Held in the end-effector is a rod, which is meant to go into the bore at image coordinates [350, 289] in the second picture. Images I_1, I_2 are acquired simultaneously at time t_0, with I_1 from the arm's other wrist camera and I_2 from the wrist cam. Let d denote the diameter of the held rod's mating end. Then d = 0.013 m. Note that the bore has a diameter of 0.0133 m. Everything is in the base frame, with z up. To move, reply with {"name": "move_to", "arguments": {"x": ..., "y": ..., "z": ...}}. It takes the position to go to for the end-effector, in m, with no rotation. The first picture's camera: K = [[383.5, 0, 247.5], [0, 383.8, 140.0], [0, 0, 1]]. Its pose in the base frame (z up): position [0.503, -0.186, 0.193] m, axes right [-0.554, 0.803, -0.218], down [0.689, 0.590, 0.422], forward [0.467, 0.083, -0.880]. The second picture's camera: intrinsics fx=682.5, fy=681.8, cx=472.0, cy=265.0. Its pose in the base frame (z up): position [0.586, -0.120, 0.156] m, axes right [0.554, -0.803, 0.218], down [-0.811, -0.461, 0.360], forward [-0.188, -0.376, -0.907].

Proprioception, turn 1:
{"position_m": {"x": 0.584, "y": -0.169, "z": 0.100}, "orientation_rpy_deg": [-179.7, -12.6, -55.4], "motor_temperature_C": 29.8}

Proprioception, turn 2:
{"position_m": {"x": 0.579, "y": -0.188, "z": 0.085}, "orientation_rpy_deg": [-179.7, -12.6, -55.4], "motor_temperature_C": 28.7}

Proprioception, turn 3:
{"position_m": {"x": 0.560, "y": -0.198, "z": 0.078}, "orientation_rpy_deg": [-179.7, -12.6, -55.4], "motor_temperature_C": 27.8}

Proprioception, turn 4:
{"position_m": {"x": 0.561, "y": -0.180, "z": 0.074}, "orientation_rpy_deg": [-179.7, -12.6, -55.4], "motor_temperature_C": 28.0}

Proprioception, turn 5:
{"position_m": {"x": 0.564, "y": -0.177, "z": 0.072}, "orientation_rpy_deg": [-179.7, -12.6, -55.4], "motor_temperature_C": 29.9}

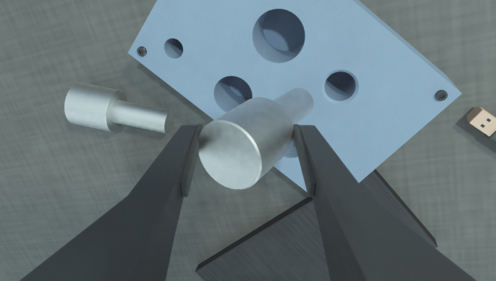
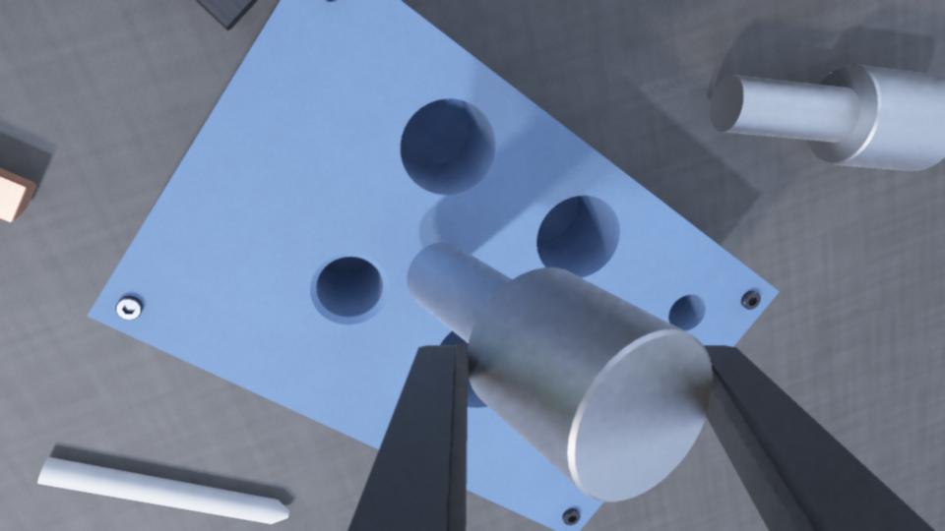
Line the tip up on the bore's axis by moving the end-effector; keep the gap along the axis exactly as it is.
{"name": "move_to", "arguments": {"x": 0.550, "y": -0.166, "z": 0.072}}
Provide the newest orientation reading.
[-179.7, -12.6, -55.4]
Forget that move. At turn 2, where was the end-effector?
{"x": 0.579, "y": -0.188, "z": 0.085}
